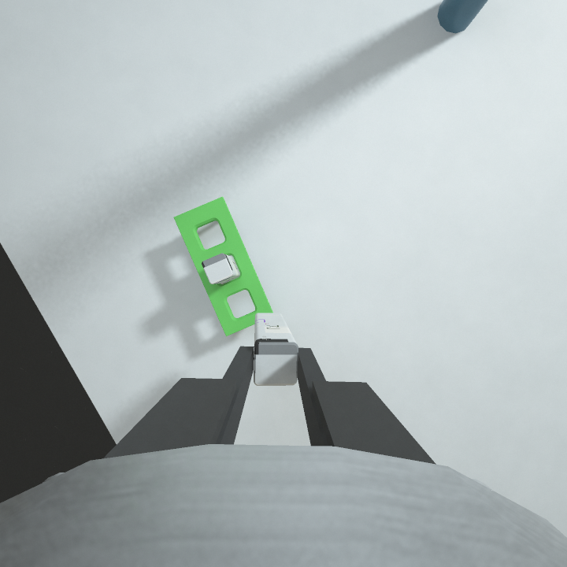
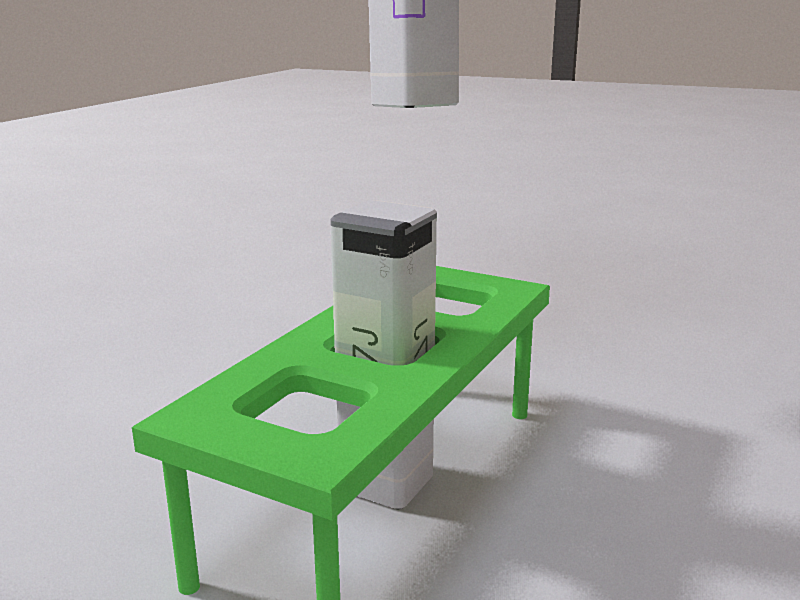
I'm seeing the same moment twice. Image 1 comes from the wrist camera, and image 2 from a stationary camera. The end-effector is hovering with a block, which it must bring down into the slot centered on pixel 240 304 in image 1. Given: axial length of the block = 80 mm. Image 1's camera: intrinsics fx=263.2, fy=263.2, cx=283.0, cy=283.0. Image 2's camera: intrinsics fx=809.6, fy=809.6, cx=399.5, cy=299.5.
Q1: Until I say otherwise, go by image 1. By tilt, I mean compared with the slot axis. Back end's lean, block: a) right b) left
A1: a

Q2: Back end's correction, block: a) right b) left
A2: b

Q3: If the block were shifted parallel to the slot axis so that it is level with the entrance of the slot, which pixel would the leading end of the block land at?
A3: [270, 315]

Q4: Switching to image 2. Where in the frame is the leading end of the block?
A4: [414, 105]

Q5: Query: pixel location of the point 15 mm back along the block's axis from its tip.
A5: [414, 55]

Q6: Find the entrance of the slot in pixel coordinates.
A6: [445, 294]

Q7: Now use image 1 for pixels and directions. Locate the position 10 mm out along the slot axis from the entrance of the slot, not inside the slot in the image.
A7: [238, 305]

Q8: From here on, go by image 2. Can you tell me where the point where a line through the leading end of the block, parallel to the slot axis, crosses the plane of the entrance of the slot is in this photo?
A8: [414, 263]

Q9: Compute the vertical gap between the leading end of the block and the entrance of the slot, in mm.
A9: 52.2

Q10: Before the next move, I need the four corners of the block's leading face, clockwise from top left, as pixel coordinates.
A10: [371, 106], [420, 103], [458, 105], [408, 108]

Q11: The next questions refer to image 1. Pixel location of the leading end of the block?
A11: [268, 326]

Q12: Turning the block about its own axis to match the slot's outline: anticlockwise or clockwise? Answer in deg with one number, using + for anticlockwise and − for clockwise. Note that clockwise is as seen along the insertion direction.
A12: 25

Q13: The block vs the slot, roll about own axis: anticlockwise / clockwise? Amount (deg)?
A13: 25° clockwise

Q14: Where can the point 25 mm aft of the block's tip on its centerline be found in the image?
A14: [270, 334]

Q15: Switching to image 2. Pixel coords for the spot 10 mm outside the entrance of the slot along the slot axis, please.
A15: [445, 263]

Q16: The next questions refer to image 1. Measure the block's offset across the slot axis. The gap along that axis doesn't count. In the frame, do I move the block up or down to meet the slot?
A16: up

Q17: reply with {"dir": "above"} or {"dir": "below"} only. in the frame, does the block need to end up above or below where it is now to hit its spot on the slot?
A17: {"dir": "above"}

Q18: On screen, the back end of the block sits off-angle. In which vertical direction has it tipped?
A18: Down

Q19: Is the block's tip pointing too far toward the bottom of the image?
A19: No

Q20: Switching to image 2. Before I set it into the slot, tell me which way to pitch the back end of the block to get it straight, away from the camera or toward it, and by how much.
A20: Toward the camera by 5°
